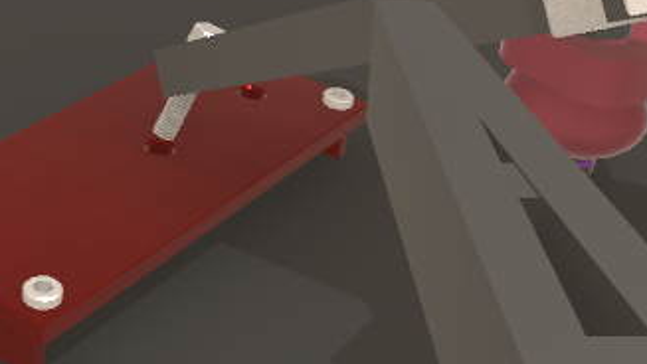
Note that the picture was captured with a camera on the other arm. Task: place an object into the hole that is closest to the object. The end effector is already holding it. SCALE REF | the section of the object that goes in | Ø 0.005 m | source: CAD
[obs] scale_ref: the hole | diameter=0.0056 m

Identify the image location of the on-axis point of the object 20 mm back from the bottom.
(205, 51)

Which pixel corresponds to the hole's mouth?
(160, 146)

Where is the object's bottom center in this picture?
(163, 134)

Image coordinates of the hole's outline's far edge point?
(160, 139)

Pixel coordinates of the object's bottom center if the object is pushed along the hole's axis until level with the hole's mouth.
(161, 151)

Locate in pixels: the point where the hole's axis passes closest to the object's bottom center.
(161, 129)

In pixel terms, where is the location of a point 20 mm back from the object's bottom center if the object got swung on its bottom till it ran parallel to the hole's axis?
(172, 47)

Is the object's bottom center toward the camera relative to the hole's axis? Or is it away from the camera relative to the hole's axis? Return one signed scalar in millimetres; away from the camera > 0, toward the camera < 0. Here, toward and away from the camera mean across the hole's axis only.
-2.1

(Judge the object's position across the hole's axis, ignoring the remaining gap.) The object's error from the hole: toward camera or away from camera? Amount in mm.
Toward camera, 2.1 mm.

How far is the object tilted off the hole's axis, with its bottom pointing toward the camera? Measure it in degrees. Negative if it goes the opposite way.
7.7

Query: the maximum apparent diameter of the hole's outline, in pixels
27 px

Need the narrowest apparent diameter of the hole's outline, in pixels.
14 px
